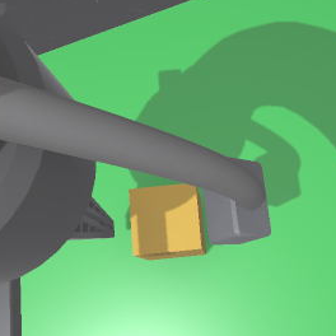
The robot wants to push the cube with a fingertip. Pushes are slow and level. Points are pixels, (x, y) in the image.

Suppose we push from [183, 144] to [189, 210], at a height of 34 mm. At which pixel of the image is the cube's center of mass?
[170, 224]

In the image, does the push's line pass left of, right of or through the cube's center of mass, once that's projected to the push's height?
Right of it

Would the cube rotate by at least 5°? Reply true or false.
true
